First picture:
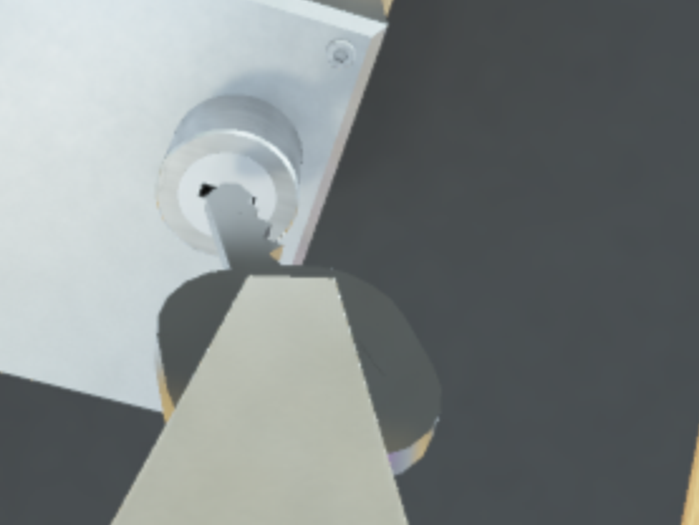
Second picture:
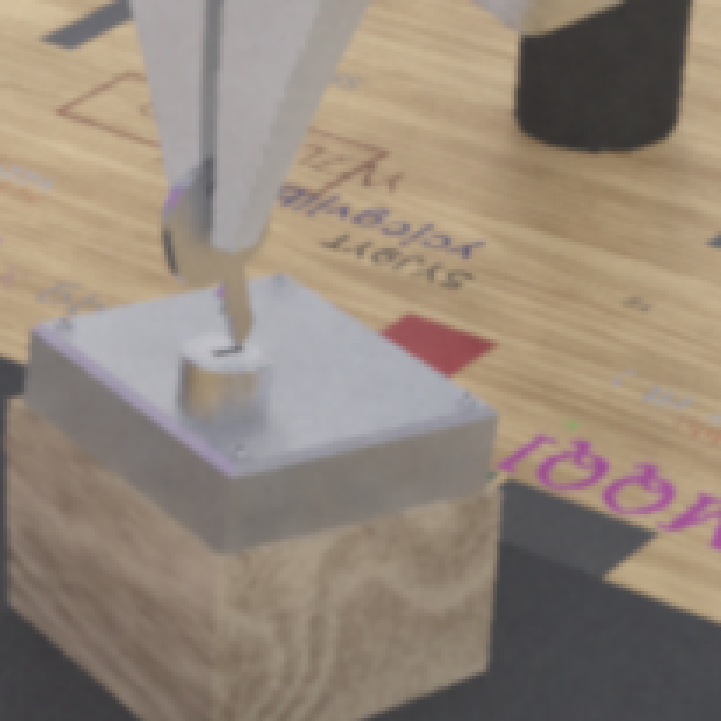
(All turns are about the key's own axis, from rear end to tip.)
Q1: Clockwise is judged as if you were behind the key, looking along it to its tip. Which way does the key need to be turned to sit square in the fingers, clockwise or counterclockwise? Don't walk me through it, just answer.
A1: counterclockwise
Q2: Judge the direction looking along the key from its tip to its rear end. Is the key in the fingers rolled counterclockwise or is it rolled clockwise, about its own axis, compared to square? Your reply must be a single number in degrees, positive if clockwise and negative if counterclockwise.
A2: -8
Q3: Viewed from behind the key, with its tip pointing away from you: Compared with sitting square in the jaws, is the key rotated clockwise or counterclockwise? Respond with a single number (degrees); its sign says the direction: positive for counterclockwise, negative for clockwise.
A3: -8
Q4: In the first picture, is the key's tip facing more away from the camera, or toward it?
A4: away
